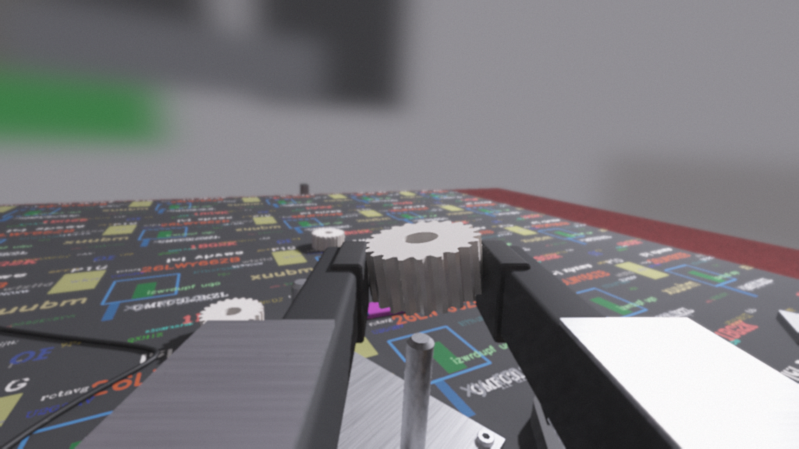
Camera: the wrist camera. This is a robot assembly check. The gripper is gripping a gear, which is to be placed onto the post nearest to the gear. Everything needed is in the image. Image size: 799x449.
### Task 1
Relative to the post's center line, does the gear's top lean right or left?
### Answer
left
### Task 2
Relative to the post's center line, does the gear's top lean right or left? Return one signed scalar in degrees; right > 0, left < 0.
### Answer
-10
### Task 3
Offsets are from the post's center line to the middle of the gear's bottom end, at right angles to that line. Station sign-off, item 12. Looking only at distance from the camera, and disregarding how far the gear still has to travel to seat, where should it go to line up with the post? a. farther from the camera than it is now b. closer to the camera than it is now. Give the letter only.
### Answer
a
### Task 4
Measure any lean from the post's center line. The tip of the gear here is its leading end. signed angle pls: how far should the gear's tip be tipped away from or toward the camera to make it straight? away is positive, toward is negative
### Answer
-3°
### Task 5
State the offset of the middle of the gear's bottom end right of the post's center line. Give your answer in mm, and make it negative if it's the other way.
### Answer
0.6
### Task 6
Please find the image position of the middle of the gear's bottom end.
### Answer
(426, 286)
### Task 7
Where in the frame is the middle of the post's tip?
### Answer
(420, 337)
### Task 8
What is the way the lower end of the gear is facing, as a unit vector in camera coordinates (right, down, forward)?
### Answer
[0.13, 0.95, 0.27]
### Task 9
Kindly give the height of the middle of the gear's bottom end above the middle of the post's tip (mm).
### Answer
19.6
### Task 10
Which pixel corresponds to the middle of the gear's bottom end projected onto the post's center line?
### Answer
(424, 281)
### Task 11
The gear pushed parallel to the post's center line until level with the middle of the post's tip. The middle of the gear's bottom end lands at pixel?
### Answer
(422, 343)
